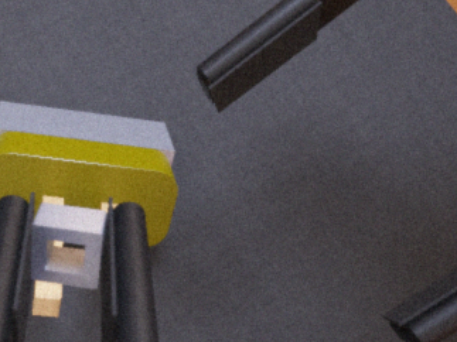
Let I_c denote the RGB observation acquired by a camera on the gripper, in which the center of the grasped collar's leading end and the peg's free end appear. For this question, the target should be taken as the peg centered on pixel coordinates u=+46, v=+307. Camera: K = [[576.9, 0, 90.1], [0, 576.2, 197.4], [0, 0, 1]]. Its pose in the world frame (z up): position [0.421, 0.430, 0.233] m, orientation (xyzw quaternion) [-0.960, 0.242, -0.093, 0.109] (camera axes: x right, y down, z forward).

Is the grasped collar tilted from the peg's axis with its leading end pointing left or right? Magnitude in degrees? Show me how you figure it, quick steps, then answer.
Leading end at [72, 233]
10 mm back along its center line: [64, 259]
If it were straight, that would be at [72, 258]
The difference has a component of 7.7 px left
At about 4.52 px/mm, that's 7.7 / 4.52 = 1.7 mm
Its tail end leans asin(1.7 / 10) = 10° that way, so its leading end points right
Answer: 10° right
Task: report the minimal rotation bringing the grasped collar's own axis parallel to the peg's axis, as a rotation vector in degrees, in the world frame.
[1, 7, 7]
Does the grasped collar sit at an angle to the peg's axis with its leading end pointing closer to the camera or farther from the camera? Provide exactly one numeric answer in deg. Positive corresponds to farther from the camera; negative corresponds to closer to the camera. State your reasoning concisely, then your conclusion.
If it were straight, the grasped collar would be seen about 33° from end-on
It's seen about 36° from end-on
Its tail end leans 36 - 33 = 3° farther from the camera, so its leading end points closer to the camera
Answer: -3
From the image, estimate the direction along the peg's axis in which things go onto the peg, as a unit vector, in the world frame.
[0.40, 0.58, -0.71]
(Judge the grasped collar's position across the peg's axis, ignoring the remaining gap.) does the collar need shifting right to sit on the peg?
no
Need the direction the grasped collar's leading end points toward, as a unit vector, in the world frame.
[0.55, 0.51, -0.66]
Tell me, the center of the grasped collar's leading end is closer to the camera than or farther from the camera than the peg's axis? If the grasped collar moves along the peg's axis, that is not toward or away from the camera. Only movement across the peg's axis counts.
closer
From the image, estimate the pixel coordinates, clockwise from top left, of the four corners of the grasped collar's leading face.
[40, 201], [108, 210], [102, 264], [39, 255]
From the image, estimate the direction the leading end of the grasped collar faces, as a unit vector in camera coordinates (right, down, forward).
[0.14, -0.52, 0.85]
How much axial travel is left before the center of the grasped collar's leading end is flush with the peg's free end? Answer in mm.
13.6 mm
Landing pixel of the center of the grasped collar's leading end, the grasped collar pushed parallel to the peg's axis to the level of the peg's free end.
[72, 204]
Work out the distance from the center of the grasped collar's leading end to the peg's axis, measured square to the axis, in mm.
34.7
